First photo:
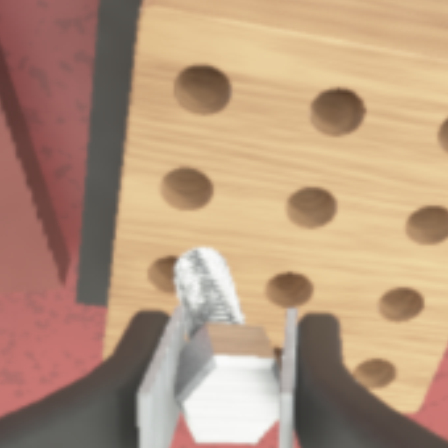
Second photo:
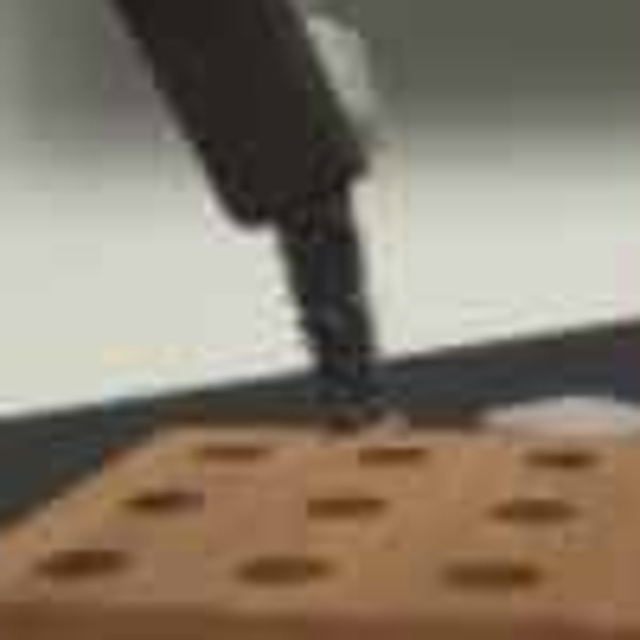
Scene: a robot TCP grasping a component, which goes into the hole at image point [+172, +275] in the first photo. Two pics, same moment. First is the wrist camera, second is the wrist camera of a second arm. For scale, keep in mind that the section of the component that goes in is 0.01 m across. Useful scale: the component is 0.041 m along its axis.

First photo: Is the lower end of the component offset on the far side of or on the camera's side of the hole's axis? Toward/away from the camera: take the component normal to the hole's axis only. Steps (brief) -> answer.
The first photo: leading end at (200,269), hole at (172,275)
The second photo: leading end at (362,434), hole at (494,576)
Let g be the gap along the axis, d the offset away from the first photo's camera, and s the offset to the right in the first photo
s ≈ 5.2 mm
In the first photo it looks -1.6 mm out along the axis: 0.66 g + 0.75 d - 0.02 s = -1.6
In the second photo it looks 15.0 mm out along the axis: 0.95 g - 0.04 d + 0.3 s = 15.0
Solving: g = 13.6 mm, d = -13.9 mm
So: camera's side

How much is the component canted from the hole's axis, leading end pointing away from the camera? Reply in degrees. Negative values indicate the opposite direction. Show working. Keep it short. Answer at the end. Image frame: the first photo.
Leading end at (200,269)
30 mm back along its center line: (224,361)
If it were straight, that would be at (191,392)
The difference has a component of 27.8 px towards the camera
At about 4.3 px/mm, that's 27.8 / 4.3 = 6.5 mm
Its tail end leans asin(6.5 / 30) = 13° that way, so its leading end points away from the camera
So: 13

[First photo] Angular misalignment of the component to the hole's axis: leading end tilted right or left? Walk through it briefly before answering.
Leading end at (200,269)
30 mm back along its center line: (224,361)
If it were straight, that would be at (191,392)
The difference has a component of 30.1 px right
At about 6.32 px/mm, that's 30.1 / 6.32 = 4.8 mm
Its tail end leans asin(4.8 / 30) = 9° that way, so its leading end points left
So: left
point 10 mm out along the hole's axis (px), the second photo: (491,481)
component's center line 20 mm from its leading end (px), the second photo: (319,244)
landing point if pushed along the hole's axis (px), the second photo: (368,559)
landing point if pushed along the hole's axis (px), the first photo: (203,224)
